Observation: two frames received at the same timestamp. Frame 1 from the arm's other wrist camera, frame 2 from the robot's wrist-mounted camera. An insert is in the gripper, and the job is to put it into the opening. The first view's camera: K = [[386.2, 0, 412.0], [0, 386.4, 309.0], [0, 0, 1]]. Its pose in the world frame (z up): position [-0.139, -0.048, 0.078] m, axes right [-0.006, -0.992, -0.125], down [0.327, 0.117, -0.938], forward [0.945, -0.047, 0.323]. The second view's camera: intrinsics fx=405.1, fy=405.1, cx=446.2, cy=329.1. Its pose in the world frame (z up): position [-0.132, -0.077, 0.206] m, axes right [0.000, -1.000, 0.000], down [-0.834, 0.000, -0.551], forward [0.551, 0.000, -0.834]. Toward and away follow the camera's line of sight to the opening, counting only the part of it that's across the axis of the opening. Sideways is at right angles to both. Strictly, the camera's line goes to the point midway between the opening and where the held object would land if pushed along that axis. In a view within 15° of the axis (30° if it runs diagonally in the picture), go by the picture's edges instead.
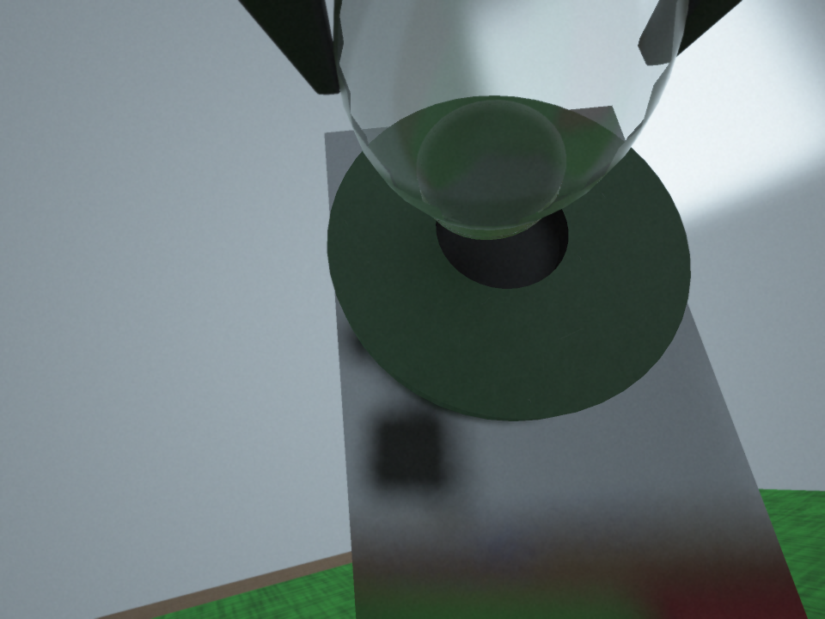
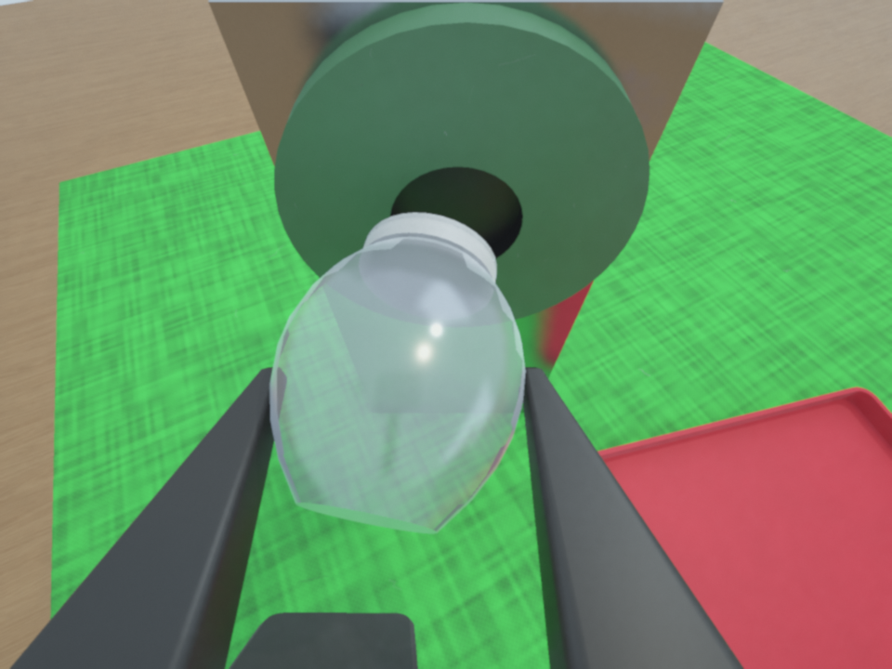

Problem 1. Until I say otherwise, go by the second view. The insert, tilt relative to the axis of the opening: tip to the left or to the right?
right

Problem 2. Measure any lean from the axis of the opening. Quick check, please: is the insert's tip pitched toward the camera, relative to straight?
Yes

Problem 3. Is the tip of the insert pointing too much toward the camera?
Yes

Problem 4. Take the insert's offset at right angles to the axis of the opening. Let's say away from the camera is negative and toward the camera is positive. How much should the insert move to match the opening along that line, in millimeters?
-4 mm

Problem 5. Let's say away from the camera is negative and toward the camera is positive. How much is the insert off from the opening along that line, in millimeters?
+4 mm

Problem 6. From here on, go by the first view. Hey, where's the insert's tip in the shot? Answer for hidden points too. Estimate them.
[487, 186]

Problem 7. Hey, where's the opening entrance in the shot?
[502, 227]

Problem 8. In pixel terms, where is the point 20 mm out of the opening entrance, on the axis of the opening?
[522, 179]

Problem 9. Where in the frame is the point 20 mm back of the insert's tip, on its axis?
[490, 126]

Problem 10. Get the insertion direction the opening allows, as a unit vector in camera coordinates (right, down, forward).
[-0.01, 0.33, 0.95]

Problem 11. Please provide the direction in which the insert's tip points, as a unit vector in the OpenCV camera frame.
[0.16, 0.26, 0.95]

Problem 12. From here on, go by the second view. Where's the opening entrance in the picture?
[456, 225]

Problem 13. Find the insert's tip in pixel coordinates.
[433, 251]

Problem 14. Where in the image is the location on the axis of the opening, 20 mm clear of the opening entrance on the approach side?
[457, 281]

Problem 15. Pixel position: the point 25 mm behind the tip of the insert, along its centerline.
[411, 338]

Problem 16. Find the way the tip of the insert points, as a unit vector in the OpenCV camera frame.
[0.17, -0.85, 0.50]

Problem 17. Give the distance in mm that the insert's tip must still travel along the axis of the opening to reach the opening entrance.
14 mm

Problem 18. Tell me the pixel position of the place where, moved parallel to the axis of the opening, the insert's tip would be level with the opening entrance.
[434, 213]

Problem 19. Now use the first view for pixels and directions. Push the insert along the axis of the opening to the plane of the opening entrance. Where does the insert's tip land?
[478, 217]
